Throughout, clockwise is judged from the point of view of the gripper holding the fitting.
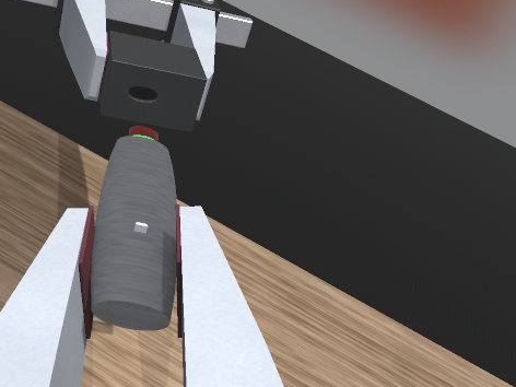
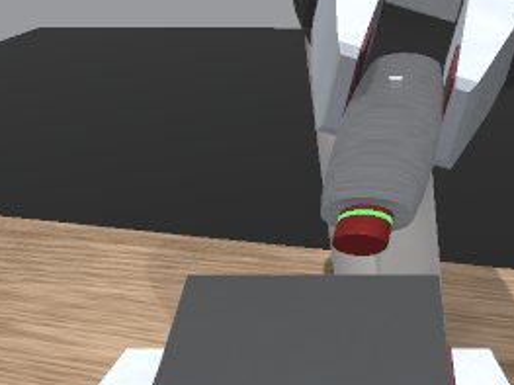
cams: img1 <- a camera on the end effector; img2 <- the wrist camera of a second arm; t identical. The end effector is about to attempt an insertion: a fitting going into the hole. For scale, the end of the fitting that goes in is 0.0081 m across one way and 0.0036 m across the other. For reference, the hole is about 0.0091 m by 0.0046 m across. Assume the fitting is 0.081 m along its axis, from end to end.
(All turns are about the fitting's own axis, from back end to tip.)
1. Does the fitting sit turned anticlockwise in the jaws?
No
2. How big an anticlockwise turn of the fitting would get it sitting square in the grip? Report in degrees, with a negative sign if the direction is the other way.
15.3
